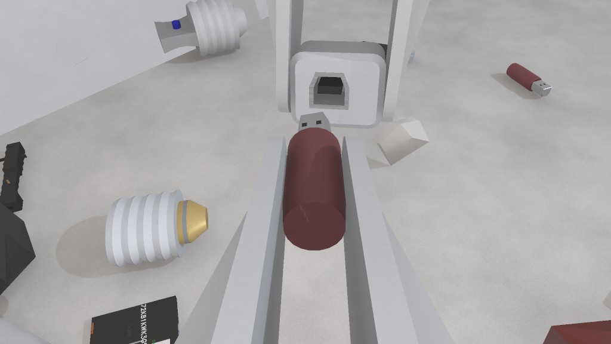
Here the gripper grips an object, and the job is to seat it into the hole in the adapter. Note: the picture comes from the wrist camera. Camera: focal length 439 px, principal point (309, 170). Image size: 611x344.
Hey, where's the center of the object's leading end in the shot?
(314, 125)
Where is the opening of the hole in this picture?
(329, 91)
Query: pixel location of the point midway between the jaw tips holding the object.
(314, 159)
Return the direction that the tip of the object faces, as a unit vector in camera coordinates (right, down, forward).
[0.01, -0.55, 0.83]
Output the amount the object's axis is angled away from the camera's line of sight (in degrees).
28
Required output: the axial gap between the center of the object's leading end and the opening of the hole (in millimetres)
9.3
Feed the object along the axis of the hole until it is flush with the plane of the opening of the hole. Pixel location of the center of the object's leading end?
(318, 113)
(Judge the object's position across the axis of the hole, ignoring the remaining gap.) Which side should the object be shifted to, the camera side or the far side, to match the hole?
The camera side, 6.9 mm.
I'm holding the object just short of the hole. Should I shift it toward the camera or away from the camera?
I should shift it toward the camera.
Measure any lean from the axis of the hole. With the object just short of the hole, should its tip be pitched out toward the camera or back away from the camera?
Back away from the camera
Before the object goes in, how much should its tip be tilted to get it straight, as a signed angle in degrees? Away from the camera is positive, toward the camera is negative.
+4°
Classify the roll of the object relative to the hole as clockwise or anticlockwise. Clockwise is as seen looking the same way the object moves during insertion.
anticlockwise
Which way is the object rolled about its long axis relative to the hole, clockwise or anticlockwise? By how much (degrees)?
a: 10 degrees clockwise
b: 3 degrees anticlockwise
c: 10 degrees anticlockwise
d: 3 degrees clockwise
c
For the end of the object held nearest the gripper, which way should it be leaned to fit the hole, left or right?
left
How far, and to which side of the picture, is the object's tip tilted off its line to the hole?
8° to the left
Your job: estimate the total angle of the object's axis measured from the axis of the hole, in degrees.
9
